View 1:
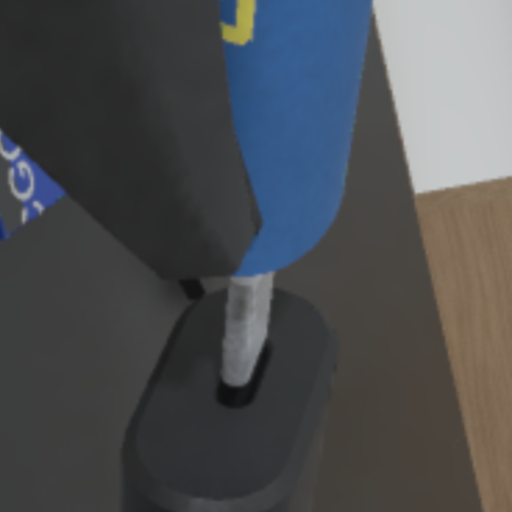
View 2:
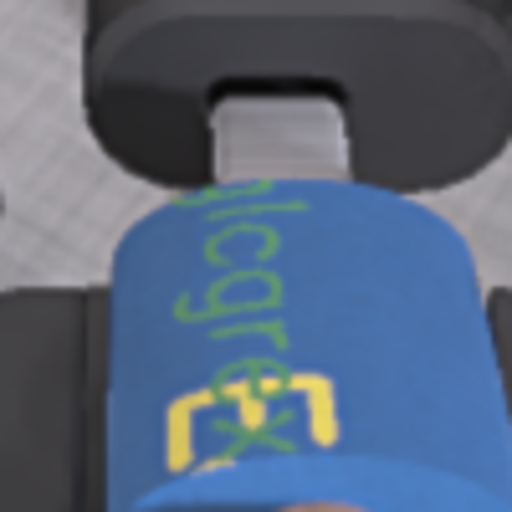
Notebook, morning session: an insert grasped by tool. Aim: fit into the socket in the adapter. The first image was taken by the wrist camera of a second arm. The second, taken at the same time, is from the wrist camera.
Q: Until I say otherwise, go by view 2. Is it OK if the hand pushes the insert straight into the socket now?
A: Yes. It's lined up and straight, so slide it straight in.
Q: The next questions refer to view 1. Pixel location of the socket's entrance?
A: [242, 369]
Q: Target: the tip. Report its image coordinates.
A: [244, 355]
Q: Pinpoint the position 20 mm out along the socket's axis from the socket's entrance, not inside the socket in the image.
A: [264, 155]
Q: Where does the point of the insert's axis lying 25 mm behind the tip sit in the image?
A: [273, 69]
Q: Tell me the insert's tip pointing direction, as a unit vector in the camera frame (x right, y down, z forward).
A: [0.00, 0.70, 0.72]
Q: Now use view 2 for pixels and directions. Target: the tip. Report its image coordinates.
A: [276, 114]
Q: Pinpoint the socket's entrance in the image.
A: [275, 101]
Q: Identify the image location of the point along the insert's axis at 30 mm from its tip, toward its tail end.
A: [310, 448]
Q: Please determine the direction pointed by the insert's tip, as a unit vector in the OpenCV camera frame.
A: [0.01, -0.43, 0.90]
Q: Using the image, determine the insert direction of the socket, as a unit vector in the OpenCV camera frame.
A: [0.01, -0.43, 0.90]
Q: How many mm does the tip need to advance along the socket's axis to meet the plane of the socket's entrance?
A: 1.5 mm
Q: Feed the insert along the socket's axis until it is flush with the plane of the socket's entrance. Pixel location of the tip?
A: [275, 101]
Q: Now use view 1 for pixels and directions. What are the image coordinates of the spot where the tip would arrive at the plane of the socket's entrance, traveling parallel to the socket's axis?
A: [242, 369]
